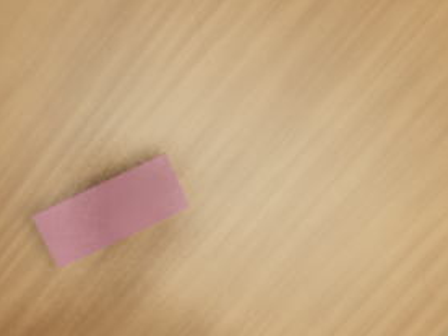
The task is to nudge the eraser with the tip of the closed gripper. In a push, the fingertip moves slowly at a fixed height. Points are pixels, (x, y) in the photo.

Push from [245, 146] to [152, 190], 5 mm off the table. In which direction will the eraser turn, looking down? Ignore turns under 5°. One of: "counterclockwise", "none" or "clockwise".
none
